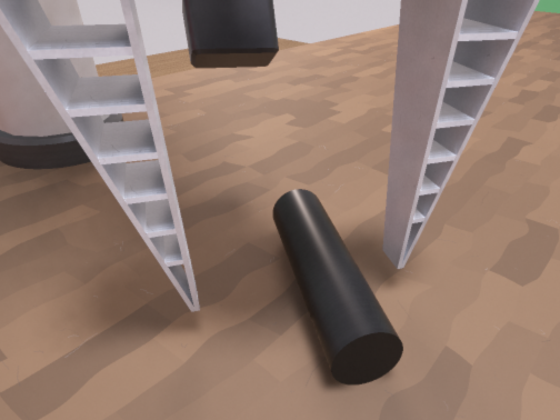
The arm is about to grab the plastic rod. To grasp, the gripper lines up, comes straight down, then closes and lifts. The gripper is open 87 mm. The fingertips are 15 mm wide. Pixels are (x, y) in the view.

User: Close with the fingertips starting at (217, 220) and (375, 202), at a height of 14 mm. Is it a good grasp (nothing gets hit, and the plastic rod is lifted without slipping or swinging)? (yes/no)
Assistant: yes
